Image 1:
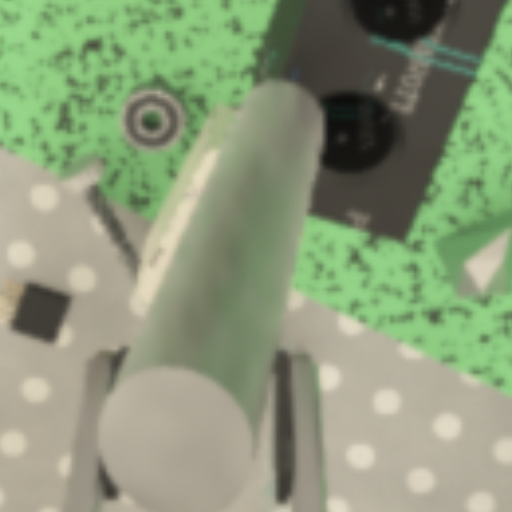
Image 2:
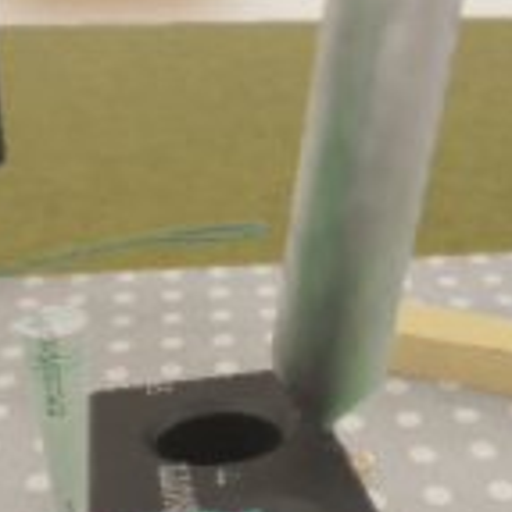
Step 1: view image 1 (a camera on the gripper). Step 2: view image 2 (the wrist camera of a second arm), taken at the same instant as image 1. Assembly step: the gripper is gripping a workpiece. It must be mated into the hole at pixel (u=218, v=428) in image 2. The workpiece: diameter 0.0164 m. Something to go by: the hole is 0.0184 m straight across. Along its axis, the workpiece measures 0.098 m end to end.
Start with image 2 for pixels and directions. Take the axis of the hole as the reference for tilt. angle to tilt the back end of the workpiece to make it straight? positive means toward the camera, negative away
-9°
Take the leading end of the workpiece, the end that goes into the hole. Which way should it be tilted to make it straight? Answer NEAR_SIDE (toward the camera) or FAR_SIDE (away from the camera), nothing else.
NEAR_SIDE
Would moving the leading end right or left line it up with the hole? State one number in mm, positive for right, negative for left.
-14.3
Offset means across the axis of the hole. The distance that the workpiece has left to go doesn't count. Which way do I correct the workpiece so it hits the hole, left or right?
left
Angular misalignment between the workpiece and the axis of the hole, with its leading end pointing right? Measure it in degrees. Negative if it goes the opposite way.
-10
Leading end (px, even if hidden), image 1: (286, 105)
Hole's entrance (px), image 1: (348, 139)
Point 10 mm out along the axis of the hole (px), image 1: (350, 171)
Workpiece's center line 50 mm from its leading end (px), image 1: (246, 225)
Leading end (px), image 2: (316, 422)
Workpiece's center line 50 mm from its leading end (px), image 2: (377, 91)
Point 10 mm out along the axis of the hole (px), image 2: (214, 365)
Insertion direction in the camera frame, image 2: [0.04, 0.97, 0.25]
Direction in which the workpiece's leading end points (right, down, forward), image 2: [-0.14, 0.91, 0.39]
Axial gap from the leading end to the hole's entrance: 0.7 mm
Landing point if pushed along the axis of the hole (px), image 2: (317, 427)
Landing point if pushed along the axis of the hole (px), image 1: (286, 103)
